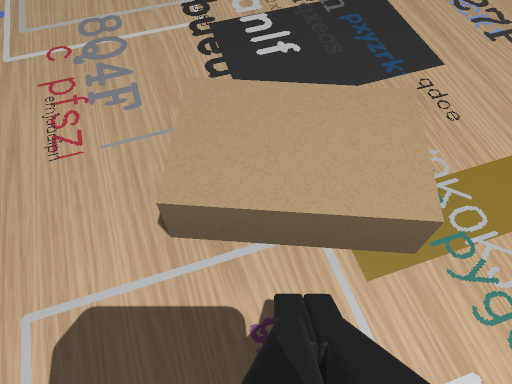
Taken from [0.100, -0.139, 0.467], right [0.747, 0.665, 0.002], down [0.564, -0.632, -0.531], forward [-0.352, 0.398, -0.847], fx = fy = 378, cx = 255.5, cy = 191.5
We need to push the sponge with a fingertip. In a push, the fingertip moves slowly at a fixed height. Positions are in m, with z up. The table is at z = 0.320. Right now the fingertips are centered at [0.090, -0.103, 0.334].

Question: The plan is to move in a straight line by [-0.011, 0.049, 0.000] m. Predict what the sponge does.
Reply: It slides, and turns counterclockwise by about 15° (seen from above).
